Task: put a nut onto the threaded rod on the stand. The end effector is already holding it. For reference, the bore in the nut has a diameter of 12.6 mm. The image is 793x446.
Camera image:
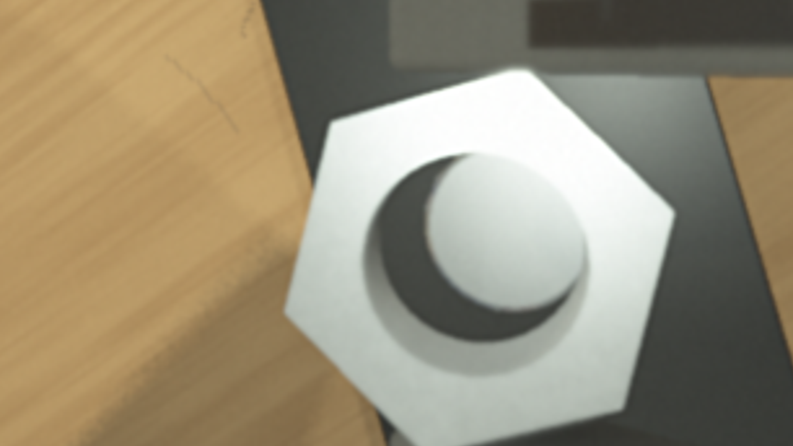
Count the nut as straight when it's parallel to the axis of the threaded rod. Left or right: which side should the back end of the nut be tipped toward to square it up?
Left

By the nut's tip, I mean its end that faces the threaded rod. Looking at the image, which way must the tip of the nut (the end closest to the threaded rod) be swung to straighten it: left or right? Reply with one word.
right

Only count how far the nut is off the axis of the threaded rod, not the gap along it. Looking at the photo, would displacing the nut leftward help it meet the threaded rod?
No

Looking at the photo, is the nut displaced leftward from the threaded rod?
Yes

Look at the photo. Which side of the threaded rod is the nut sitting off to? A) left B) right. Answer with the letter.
A
